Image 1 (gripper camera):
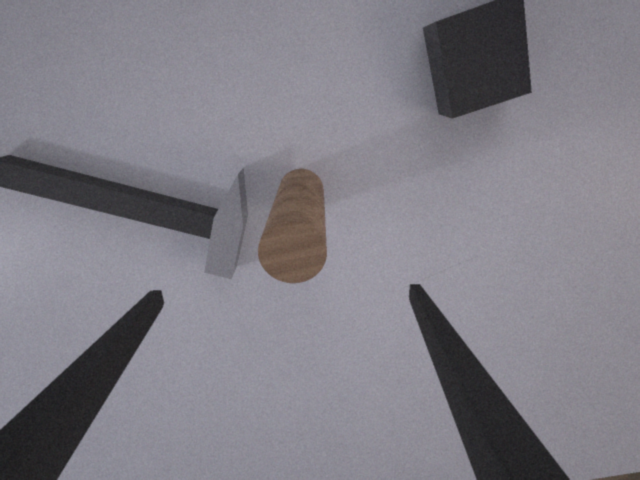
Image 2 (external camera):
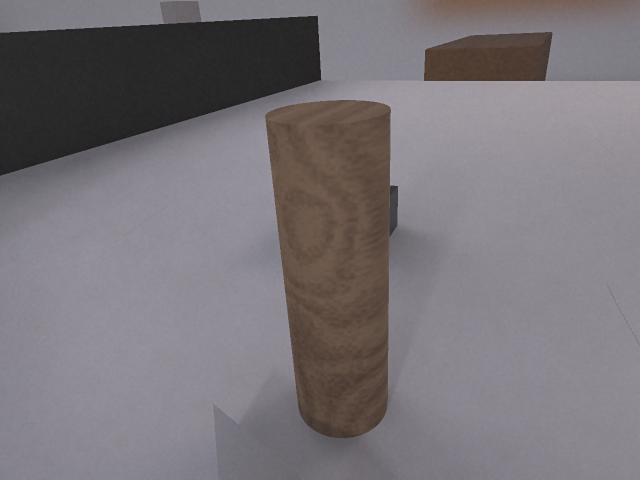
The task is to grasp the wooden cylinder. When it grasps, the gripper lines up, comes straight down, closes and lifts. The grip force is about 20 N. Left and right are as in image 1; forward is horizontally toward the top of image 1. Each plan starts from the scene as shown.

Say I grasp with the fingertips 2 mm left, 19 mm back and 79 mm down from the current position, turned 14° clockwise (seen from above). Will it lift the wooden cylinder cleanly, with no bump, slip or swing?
Yes

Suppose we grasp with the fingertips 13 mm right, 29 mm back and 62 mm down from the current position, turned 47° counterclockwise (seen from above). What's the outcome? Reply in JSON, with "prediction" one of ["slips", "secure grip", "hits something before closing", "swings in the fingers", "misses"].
{"prediction": "misses"}

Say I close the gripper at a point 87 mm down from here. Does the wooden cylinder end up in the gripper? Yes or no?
No

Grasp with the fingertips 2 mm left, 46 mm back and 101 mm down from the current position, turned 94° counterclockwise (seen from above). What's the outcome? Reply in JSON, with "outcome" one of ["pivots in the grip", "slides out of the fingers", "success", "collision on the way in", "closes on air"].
{"outcome": "collision on the way in"}

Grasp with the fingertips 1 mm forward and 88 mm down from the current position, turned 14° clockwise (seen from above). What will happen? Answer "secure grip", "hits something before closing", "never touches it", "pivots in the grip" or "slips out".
slips out

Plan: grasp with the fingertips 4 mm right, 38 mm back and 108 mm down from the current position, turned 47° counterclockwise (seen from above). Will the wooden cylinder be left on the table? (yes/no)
yes

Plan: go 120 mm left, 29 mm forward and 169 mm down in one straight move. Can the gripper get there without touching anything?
Yes

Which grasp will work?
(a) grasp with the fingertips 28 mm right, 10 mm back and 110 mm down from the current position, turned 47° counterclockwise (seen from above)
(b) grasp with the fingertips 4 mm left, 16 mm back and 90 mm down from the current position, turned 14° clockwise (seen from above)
(b)
